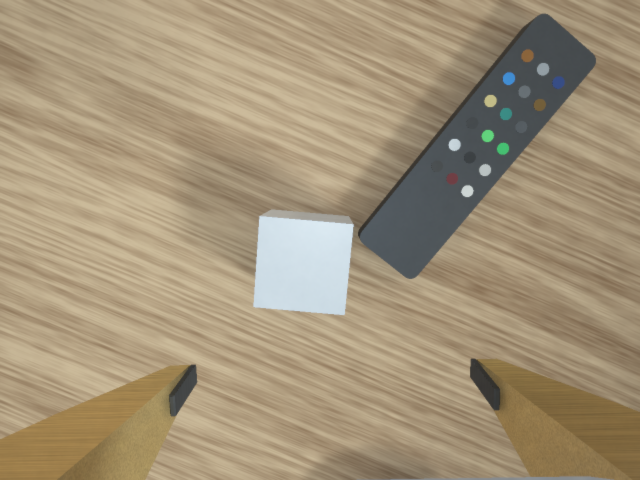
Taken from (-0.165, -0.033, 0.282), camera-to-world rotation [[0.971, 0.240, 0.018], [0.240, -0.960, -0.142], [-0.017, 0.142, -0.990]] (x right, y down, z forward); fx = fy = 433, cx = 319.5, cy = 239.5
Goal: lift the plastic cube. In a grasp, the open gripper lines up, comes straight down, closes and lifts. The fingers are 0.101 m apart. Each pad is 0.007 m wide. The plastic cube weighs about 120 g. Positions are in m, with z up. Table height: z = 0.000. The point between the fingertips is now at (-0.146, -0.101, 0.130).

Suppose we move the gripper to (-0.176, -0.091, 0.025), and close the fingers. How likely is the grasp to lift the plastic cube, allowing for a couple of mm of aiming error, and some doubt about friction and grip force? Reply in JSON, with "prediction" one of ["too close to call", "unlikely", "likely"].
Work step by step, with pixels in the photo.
Open fingertips: (204, 270) and (369, 266)
Their height above the table: 0.025 m
Way in: clear.
The fingers overlap it by 0.026 m from their tips.
Width at the pads: 0.051 m
Once gripped, the pads press on it about 5° from head-on.
Weight: about 120 g
Center of mass: (305, 257), 0.006 m horizontally from the middle of where it's gripped
The pads can hold that.
Answer: {"prediction": "likely"}

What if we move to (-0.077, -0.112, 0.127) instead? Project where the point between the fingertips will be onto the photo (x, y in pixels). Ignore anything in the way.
(499, 436)

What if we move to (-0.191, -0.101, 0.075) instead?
(242, 299)

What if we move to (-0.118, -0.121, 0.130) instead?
(391, 437)

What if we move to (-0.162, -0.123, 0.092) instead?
(286, 370)
